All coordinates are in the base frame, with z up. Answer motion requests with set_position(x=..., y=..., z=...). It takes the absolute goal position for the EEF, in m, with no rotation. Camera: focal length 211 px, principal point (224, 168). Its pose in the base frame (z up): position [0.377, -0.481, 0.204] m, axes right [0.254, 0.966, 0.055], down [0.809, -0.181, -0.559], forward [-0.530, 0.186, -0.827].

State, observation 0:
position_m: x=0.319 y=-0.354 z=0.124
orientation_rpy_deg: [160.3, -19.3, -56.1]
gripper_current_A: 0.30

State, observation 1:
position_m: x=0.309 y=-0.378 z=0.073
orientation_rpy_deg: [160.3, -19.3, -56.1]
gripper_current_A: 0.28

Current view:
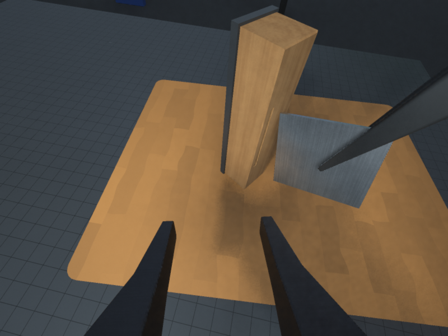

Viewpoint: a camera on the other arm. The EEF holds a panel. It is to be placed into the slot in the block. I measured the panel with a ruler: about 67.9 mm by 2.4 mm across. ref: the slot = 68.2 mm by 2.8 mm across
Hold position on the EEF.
set_position(x=0.309, y=-0.378, z=0.073)
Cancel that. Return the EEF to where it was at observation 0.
set_position(x=0.319, y=-0.354, z=0.124)
